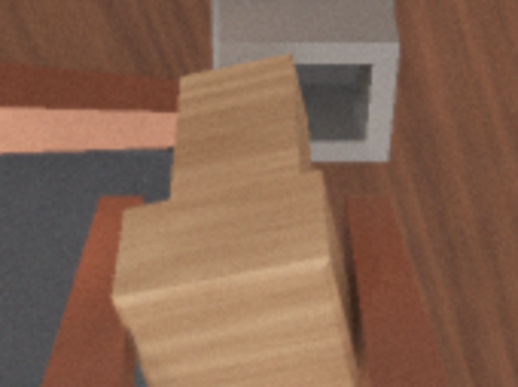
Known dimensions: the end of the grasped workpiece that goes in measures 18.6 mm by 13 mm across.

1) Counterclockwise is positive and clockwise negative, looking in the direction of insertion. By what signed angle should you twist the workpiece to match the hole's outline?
-14°
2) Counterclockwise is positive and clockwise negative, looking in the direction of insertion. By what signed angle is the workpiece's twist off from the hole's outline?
+14°
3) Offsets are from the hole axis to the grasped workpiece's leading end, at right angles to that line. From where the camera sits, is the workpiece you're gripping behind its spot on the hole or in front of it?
In front
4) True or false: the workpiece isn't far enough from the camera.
True
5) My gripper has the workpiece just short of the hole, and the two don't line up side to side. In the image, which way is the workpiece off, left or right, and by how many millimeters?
Left, 10.2 mm
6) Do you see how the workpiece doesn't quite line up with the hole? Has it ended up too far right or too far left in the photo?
It's ended up too far left.
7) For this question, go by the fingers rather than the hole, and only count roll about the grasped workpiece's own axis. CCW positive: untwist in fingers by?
-14°
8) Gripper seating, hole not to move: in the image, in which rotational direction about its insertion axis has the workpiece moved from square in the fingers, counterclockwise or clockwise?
Counterclockwise
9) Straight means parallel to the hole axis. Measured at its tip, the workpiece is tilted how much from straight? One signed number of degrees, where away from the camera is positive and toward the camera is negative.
+3°
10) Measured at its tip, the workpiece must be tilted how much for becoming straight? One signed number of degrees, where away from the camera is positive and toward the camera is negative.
-3°
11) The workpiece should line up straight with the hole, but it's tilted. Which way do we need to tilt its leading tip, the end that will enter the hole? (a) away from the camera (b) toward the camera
b
